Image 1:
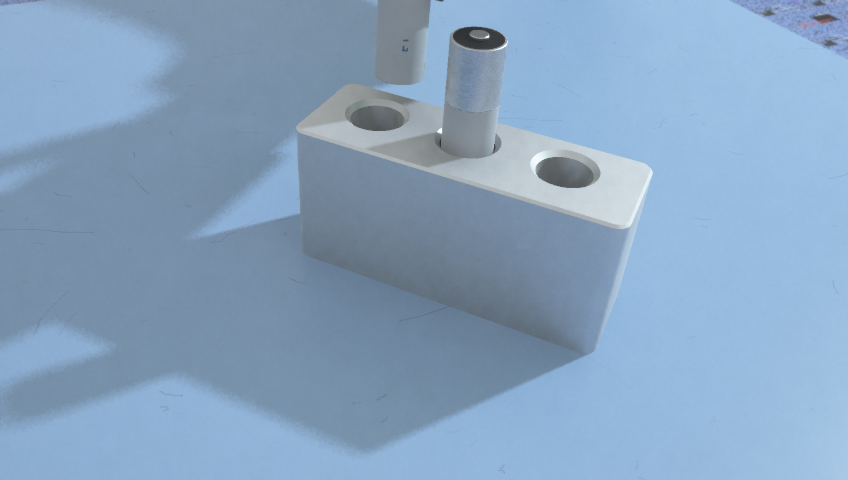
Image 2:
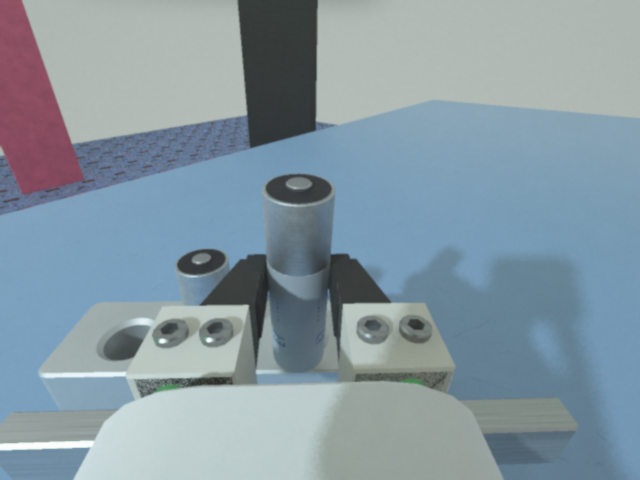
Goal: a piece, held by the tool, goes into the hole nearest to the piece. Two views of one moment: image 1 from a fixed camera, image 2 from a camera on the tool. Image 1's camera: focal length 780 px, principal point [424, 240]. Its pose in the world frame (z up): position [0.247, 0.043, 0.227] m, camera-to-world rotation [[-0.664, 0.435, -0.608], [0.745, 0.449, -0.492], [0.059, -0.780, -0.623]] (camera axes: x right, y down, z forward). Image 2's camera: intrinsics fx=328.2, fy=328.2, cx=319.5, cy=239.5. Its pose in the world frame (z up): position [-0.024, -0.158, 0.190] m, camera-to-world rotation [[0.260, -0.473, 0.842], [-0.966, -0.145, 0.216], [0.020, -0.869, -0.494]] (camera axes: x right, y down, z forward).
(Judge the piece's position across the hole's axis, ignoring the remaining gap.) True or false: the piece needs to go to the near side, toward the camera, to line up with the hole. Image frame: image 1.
True

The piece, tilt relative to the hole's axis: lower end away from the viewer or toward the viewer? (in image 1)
toward

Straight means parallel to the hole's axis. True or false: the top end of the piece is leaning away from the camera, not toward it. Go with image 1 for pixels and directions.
True

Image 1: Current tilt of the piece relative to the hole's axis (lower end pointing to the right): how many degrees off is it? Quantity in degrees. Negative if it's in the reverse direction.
-1
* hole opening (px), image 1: [377, 114]
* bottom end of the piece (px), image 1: [399, 76]
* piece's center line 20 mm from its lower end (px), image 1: [402, 21]
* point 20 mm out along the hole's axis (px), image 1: [378, 62]
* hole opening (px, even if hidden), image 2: [301, 336]
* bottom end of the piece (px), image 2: [298, 350]
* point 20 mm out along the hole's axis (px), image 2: [300, 298]
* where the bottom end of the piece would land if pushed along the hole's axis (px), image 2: [298, 366]
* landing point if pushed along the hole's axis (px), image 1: [398, 96]
